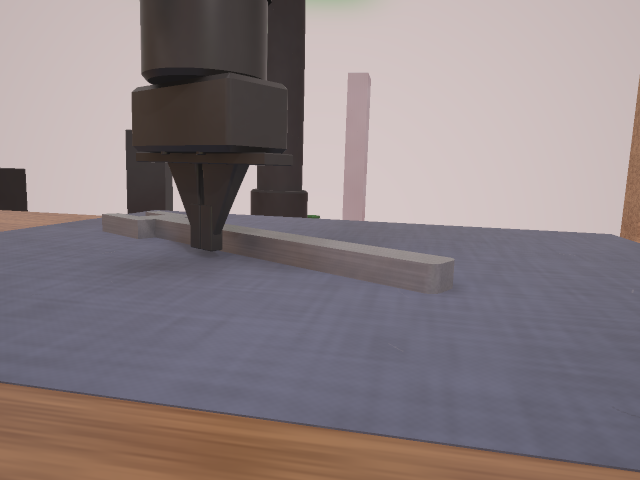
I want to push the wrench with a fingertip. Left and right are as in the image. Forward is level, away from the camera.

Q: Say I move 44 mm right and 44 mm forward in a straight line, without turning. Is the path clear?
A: No
